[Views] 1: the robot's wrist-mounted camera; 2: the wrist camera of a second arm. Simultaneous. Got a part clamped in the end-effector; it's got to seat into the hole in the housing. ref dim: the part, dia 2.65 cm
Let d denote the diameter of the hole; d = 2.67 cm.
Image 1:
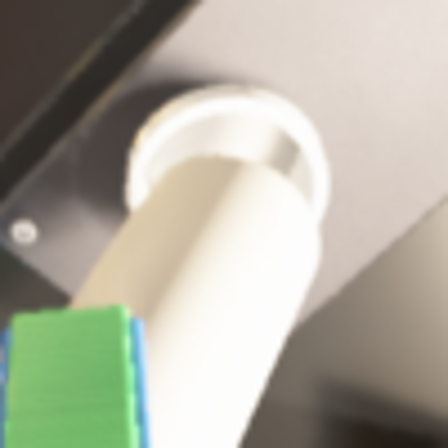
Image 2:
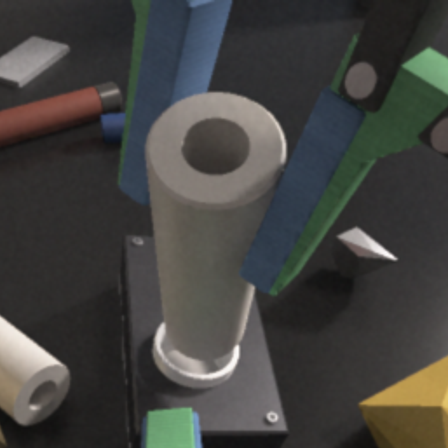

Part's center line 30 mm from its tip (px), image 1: [160, 357]

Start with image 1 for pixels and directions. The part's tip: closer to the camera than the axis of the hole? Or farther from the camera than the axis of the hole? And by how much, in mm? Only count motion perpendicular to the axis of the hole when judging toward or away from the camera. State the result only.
Farther, 0.7 mm
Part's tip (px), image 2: [204, 323]
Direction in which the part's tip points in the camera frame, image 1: [0.36, -0.59, 0.72]
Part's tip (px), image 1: [227, 235]
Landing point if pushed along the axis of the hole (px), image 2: [197, 346]
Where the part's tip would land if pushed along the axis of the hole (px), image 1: [222, 197]
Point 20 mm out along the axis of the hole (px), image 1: [237, 257]
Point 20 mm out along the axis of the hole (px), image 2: [209, 303]

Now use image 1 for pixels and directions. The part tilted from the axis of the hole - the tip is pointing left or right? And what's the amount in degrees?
Right, 21 degrees
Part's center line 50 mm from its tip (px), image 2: [210, 232]
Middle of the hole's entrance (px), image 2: [197, 344]
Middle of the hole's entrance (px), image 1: [227, 192]

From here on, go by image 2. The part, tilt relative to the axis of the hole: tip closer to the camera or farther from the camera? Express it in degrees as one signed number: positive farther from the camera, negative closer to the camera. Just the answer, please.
20

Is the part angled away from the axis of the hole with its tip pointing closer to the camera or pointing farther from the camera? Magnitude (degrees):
Farther, 20 degrees

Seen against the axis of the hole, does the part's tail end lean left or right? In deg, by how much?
Left, 5 degrees

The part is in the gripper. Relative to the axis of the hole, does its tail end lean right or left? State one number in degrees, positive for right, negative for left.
-5

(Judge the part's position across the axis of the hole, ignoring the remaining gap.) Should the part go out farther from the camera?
Yes
